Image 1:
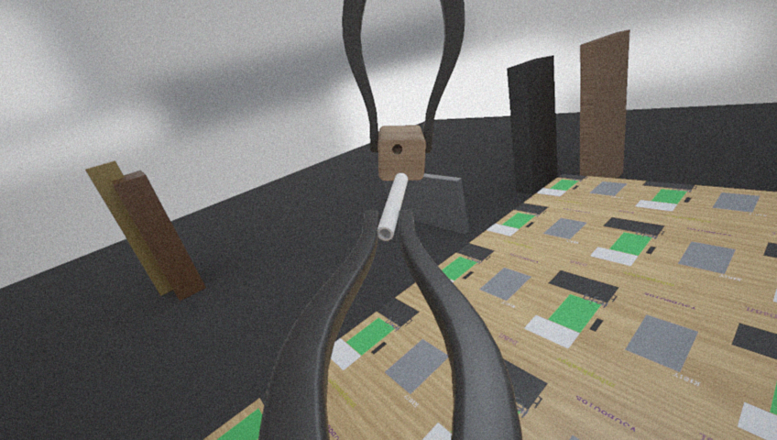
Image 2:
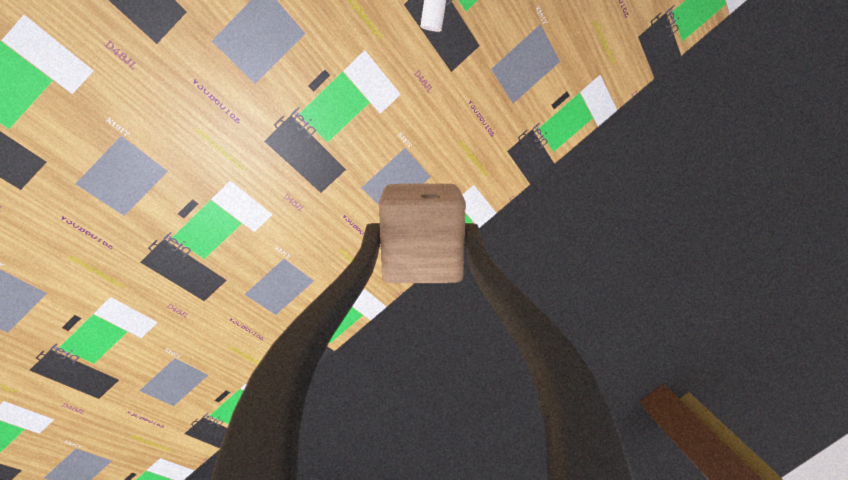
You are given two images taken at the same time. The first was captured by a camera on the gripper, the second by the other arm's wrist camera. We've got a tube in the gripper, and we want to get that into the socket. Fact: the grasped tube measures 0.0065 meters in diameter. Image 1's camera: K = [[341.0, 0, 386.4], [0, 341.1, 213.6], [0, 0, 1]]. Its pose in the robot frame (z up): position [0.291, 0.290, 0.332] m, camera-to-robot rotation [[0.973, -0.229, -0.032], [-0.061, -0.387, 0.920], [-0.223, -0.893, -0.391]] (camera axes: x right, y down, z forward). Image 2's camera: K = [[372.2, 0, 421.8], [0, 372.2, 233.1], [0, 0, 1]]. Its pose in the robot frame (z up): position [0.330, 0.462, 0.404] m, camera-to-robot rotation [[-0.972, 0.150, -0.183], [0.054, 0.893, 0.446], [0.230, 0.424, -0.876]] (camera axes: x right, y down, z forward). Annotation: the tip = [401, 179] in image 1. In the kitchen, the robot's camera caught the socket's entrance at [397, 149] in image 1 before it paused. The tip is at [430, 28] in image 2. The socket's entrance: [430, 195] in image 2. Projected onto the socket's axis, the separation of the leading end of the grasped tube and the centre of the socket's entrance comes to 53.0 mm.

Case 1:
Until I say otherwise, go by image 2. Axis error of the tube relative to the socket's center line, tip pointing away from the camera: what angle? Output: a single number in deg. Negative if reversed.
-1
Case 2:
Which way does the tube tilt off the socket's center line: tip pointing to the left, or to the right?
Left
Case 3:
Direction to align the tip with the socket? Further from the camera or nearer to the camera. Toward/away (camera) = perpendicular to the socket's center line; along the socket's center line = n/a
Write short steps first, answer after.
Image 2: tip at [430, 28], socket at [430, 195]
Image 1: tip at [401, 179], socket at [397, 149]
Let g be the gap along the axis, d the offset away from image 2's camera, and s the offset to the right in image 2
s ≈ -0.1 mm
In image 2 it looks 50.9 mm out along the axis: 0.97 g + 0.24 d = 50.9
In image 1 it looks 15.0 mm out along the axis: 0.32 g + 0.94 d - 0.14 s = 15.0
Solving: g = 53.0 mm, d = -2.1 mm
Answer: Further
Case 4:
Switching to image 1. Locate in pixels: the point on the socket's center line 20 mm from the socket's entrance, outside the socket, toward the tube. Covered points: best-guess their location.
[398, 160]
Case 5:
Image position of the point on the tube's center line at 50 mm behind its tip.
[385, 231]
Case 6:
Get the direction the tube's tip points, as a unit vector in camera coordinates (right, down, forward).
[0.16, -0.49, 0.85]
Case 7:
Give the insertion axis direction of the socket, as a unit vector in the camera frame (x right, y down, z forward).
[-0.01, -0.49, 0.87]
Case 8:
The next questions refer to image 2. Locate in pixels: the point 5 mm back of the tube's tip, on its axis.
[433, 10]
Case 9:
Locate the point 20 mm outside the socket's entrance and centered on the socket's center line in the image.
[430, 138]
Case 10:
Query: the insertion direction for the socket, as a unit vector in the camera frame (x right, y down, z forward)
[0.00, 0.94, 0.34]
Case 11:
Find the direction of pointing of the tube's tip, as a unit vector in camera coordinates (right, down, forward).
[-0.16, 0.93, 0.33]
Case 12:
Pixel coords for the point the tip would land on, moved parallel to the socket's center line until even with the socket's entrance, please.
[430, 197]
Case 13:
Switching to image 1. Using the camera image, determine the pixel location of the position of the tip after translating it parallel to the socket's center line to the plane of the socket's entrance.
[397, 145]
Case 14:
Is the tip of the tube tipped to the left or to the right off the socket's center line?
Right
